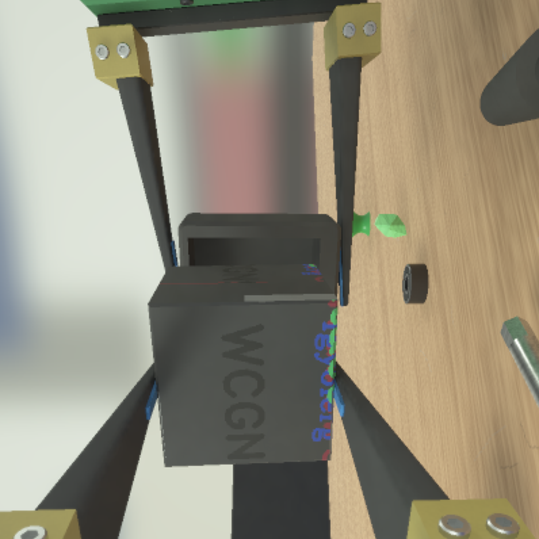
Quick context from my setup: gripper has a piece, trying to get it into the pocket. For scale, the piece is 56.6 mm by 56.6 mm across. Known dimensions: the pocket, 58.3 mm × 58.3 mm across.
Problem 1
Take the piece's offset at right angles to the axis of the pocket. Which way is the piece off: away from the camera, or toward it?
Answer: away

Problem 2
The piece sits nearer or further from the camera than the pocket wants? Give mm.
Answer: Further, 4 mm.

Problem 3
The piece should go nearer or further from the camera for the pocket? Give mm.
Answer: Nearer, 4 mm.

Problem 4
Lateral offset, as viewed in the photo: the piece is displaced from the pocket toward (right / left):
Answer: Left

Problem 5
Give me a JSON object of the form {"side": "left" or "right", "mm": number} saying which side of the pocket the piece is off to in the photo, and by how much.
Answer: {"side": "left", "mm": 5}
